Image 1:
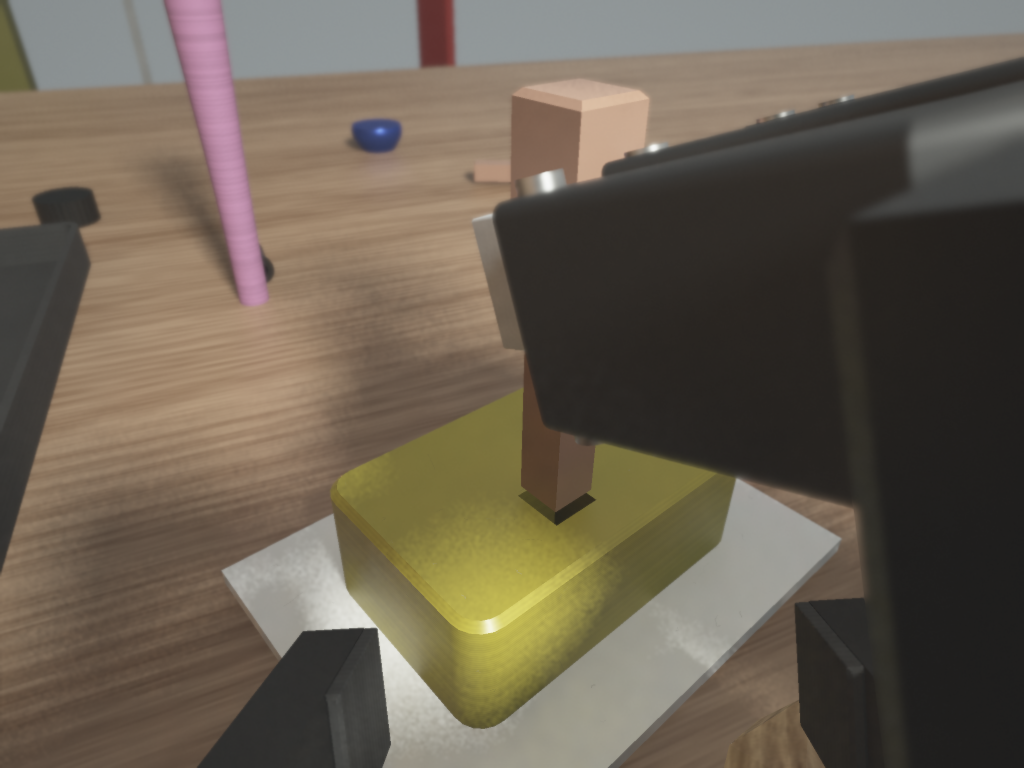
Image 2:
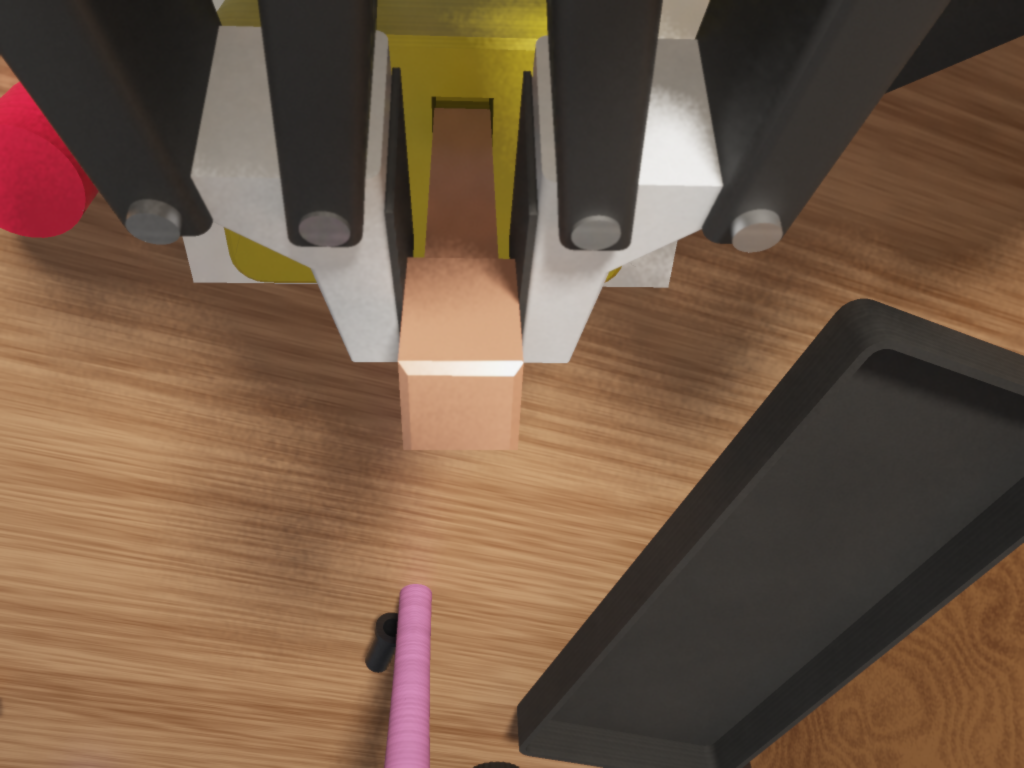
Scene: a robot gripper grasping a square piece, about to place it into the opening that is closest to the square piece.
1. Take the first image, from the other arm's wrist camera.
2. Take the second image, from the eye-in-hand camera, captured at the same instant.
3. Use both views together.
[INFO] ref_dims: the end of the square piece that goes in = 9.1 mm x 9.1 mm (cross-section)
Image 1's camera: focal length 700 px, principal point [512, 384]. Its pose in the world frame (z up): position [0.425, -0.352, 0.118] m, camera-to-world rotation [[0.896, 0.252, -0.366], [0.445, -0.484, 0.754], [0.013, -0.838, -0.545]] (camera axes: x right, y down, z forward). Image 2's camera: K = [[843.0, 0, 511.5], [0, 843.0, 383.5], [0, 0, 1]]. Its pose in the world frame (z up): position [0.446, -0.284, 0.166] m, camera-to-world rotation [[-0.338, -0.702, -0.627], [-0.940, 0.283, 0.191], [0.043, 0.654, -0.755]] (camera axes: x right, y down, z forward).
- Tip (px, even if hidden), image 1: [555, 489]
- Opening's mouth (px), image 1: [557, 497]
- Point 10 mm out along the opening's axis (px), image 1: [559, 455]
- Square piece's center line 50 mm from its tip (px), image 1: [572, 228]
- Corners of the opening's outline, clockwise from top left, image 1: [517, 495], [557, 472], [596, 499], [556, 525]
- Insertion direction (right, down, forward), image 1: [-0.01, 0.84, 0.55]
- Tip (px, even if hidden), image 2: [462, 133]
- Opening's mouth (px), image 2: [462, 126]
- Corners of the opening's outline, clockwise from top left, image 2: [431, 96], [493, 98], [492, 155], [432, 154]
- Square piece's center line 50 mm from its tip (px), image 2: [461, 309]
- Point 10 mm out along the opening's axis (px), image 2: [462, 153]
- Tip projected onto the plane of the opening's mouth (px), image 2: [462, 129]
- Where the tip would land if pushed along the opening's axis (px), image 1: [555, 496]
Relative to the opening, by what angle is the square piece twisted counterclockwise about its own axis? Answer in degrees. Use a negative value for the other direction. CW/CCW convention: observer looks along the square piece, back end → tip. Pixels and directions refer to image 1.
0
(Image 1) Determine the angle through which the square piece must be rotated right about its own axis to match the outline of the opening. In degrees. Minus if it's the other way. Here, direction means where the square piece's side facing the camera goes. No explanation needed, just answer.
0
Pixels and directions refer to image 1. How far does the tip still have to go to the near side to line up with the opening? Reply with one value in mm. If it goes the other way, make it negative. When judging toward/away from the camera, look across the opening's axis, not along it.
0
